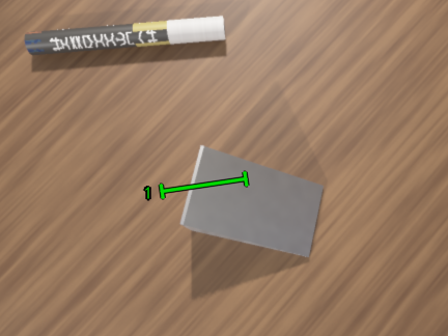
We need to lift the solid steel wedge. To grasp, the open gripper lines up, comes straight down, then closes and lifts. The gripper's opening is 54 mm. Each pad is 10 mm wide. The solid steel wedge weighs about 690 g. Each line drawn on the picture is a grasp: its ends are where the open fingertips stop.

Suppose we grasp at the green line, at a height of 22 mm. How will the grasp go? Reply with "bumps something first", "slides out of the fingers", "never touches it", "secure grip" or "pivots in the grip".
bumps something first
